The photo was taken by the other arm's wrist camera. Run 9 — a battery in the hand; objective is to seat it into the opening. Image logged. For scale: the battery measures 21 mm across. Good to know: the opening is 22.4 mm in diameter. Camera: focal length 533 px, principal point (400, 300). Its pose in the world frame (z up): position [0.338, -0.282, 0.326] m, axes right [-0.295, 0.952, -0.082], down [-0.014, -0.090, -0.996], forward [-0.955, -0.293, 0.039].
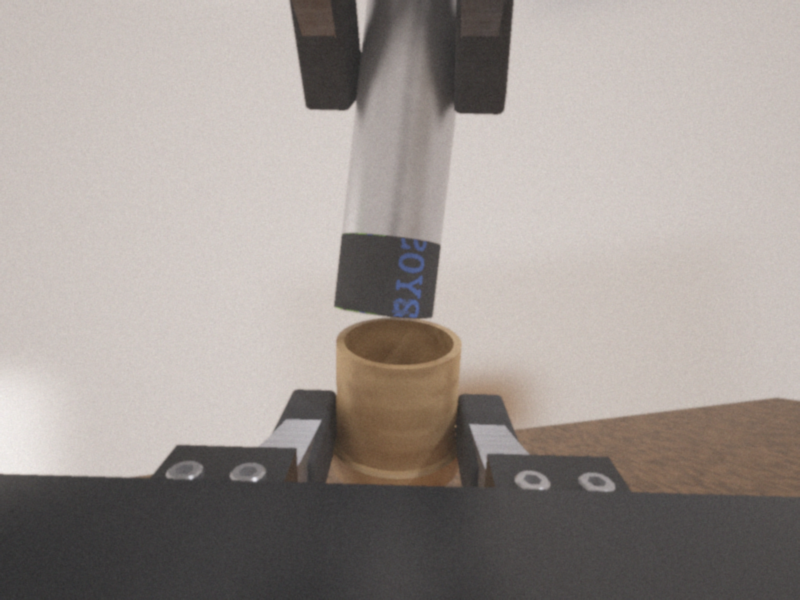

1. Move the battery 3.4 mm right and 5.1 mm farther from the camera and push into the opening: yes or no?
No. That move goes the wrong way. Swing the battery's back end 5° left and 17° closer to the camera, pivoting on its tip. Shift the battery 3.4 mm right and 5.1 mm closer to the camera. Then slide it straight in.
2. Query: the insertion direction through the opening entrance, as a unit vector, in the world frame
[-0.33, -0.21, -0.92]
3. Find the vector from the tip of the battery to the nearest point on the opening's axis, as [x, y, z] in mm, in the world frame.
[3.5, 4.5, -2.3]
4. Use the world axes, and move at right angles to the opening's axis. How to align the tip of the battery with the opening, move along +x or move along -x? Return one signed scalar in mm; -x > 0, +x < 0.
-3.5
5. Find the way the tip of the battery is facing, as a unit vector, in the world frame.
[-0.02, -0.21, -0.98]
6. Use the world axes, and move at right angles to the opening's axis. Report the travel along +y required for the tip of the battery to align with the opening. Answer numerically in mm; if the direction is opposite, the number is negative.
+4.5
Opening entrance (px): (399, 340)
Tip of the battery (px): (383, 313)
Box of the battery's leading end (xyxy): [333, 307, 432, 319]
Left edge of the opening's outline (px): (344, 338)
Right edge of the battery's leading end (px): (432, 318)
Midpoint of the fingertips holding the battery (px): (406, 101)
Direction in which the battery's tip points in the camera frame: [-0.11, 0.99, 0.04]
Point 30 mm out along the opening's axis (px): (403, 192)
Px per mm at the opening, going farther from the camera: 2.0
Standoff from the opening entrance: 3.9 mm
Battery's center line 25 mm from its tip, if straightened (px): (385, 193)
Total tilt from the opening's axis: 18°
